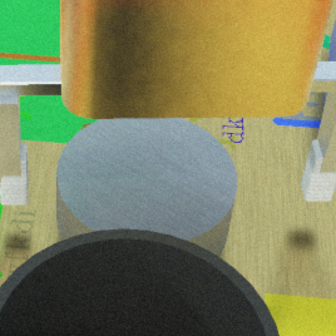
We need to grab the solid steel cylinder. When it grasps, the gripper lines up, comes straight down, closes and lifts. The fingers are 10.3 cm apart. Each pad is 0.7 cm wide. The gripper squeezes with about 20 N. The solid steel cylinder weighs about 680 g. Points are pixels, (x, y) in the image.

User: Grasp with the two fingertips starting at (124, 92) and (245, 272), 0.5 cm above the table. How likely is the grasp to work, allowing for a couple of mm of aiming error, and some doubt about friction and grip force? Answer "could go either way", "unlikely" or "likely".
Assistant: unlikely
